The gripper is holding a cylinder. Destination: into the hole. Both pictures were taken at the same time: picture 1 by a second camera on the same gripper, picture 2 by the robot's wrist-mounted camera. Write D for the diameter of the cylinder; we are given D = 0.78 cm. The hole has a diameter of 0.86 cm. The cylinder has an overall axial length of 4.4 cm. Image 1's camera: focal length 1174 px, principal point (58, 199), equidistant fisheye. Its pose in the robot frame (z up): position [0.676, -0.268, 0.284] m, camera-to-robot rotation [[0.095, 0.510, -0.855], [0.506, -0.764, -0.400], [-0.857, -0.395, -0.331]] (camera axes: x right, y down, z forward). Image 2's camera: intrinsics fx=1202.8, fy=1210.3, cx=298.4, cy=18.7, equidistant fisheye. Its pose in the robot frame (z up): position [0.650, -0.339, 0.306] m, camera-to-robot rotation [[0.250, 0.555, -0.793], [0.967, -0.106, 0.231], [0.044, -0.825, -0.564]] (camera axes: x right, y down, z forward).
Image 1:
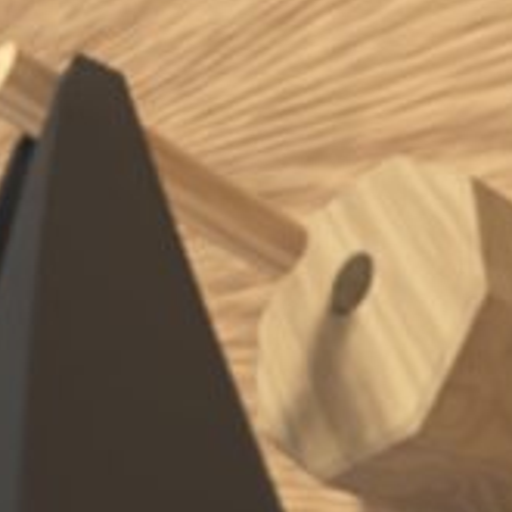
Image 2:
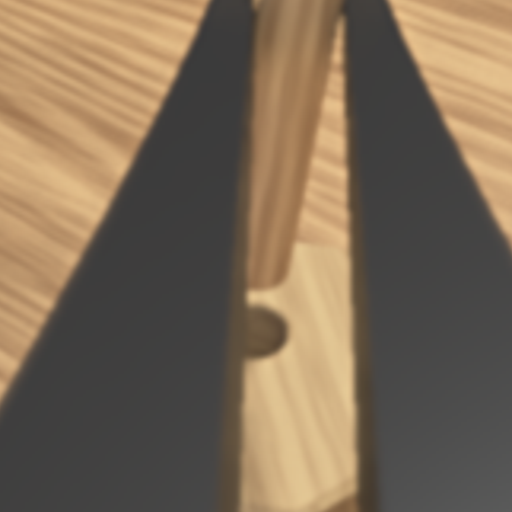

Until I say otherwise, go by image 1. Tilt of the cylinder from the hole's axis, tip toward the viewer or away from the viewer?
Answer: Away

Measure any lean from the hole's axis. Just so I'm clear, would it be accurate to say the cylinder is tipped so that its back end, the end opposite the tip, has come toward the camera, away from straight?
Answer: Yes

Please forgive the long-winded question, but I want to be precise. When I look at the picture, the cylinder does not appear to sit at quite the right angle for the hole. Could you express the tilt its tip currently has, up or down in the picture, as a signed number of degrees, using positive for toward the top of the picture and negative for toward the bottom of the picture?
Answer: -4.6°

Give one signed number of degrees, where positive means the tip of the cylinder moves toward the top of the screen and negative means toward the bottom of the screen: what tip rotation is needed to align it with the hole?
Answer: 4.6
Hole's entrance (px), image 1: (350, 283)
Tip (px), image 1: (286, 250)
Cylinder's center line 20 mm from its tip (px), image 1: (162, 174)
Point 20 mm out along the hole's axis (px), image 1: (225, 222)
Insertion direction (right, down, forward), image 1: [0.86, 0.39, 0.33]
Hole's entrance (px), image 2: (251, 330)
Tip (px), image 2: (254, 265)
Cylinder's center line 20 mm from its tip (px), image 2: (278, 126)
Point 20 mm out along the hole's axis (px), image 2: (255, 205)
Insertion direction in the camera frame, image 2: [-0.04, 0.82, 0.56]
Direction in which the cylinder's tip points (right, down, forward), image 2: [-0.14, 0.82, 0.56]
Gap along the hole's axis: 10.7 mm
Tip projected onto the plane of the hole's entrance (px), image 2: (253, 329)
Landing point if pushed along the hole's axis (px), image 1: (350, 281)

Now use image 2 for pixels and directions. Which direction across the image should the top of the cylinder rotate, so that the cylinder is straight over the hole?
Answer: Left

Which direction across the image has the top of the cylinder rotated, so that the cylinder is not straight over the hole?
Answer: Right

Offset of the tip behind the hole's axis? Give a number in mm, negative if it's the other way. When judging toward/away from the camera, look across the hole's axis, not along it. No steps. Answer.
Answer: 0.2

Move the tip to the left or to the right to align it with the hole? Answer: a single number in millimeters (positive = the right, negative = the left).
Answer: -0.1
